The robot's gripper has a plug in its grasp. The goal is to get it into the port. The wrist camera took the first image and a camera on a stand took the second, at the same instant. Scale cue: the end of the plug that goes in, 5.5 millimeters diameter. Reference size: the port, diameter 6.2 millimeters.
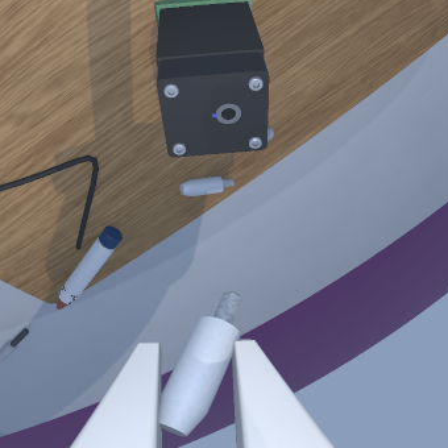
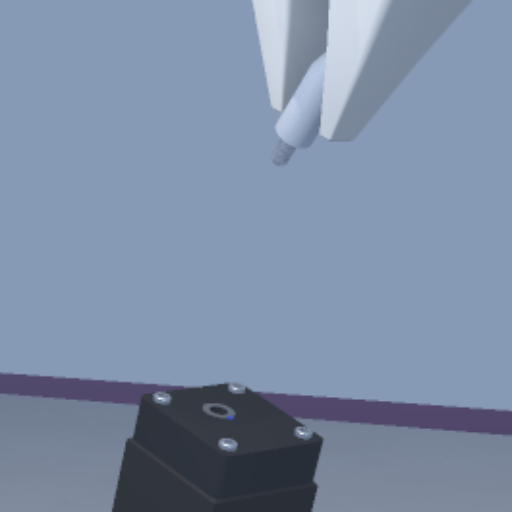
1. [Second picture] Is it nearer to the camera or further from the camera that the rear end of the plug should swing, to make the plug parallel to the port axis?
further
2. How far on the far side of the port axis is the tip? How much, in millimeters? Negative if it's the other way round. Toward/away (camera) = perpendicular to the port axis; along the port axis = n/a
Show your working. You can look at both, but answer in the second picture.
The second picture: tip at [277, 161], port at [218, 410]
The first picture: tip at [233, 295], port at [228, 114]
Let g be the gap along the axis, d the offset away from the second picture's camera, and s the offset to the right in the second picture
s ≈ 0.7 mm
In the second picture it looks 75.7 mm out along the axis: 0.92 g + 0.39 d = 75.7
In the first picture it looks -5.4 mm across the axis (right is positive): 0.66 d - 0.76 s = -5.4
Solving: g = 85.4 mm, d = -7.4 mm
Answer: -7.4
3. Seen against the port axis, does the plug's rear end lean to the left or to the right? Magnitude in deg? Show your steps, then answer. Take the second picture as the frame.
Tip at [277, 161]
20 mm back along its center line: [307, 111]
If it were straight, that would be at [292, 96]
The difference has a component of 18.4 px to the right
At about 3.44 px/mm, that's 18.4 / 3.44 = 5.3 mm
Its rear end leans asin(5.3 / 20) = 15° that way, so its tip points to the left
Answer: right, 15°
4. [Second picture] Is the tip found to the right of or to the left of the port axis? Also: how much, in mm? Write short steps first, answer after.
Tip at [277, 161], port at [218, 410]
Gap along the axis ≈ 85.3 mm
Pushed straight in, it lands at [219, 420]
Its miss has a component of 2.3 px to the right
Scale that way ≈ 3.17 px/mm
Offset = 2.3 / 3.17 = 0.7 mm
Answer: right, 0.7 mm
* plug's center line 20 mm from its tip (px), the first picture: [205, 357]
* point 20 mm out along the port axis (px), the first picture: [233, 146]
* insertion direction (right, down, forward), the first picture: [-0.02, -0.65, 0.76]
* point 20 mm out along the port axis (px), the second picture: [231, 353]
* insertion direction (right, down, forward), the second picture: [-0.17, 0.89, 0.42]
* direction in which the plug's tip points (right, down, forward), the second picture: [-0.37, 0.62, 0.69]
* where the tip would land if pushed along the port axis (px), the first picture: [214, 106]
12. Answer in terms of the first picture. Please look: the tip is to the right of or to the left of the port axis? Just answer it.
left
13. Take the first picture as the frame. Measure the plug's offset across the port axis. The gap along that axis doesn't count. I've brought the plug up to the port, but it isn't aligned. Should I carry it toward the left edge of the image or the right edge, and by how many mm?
The right edge, 5.5 mm
